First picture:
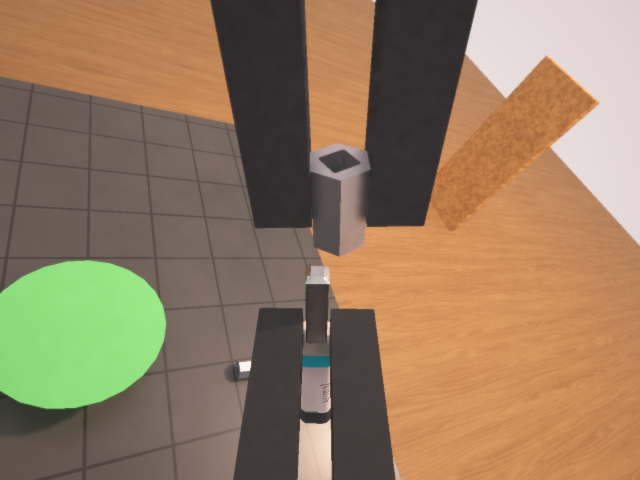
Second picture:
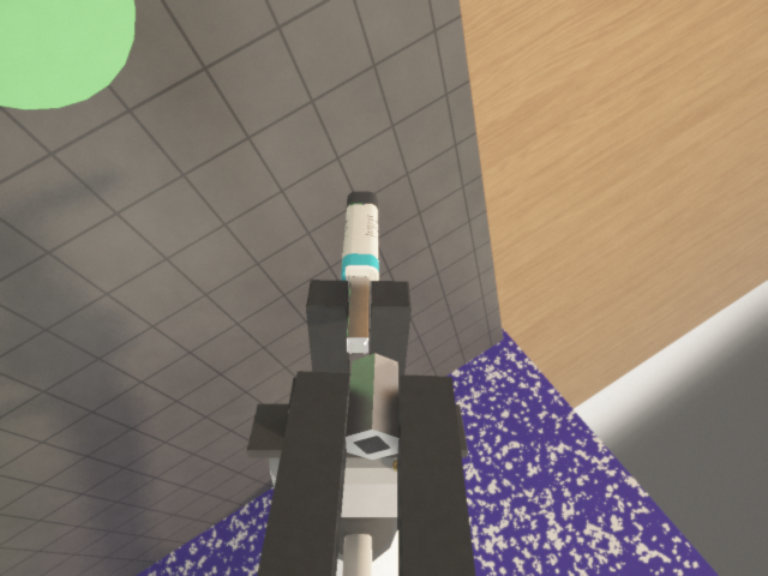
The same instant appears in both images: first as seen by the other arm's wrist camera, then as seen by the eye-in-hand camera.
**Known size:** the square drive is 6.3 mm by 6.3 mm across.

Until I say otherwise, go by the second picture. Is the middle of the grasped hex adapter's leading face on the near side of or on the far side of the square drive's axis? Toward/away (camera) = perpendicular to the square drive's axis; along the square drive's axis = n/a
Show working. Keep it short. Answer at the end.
The second picture: leading end at (375, 369), square drive at (357, 349)
The first picture: leading end at (337, 237), square drive at (317, 271)
Let g be the gap along the axis, d the offset away from the second picture's camera, and s the offset to the right in the second picture
s ≈ 5.0 mm
In the second picture it looks 5.2 mm out along the axis: 0.74 g + 0.67 d - 0.02 s = 5.2
In the first picture it looks 8.5 mm out along the axis: 0.68 g - 0.74 d = 8.5
Solving: g = 9.6 mm, d = -2.7 mm
Answer: Near side

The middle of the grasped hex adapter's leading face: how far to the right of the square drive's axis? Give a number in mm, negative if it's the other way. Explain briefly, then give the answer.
Leading end at (375, 369), square drive at (357, 349)
Gap along the axis ≈ 9.6 mm
Pushed straight on, it lands at (374, 342)
Its miss has a component of 17.4 px right
Scale that way ≈ 3.46 px/mm
Offset = 17.4 / 3.46 = 5.0 mm
Answer: 5.0

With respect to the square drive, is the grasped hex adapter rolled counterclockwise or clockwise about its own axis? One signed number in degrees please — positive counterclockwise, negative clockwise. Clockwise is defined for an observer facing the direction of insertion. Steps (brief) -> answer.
Across its leading end, its midline runs from (354, 375) to (396, 361)
Matched to the square drive, that would run from (350, 368) to (399, 369)
So it's rolled about 31° counterclockwise
Answer: 31

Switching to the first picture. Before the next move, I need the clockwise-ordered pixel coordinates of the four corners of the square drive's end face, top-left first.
(307, 263), (327, 264), (327, 278), (307, 278)

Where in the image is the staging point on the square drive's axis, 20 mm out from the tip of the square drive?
(318, 211)

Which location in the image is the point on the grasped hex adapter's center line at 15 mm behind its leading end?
(338, 188)

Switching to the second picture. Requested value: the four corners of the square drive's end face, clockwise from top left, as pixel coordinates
(348, 342), (366, 343), (366, 355), (348, 354)

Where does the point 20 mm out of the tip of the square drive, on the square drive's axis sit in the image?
(355, 407)

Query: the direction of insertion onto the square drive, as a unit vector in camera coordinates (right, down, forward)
[-0.02, -0.65, 0.76]

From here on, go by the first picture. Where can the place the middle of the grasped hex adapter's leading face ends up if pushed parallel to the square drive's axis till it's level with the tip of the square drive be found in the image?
(336, 263)
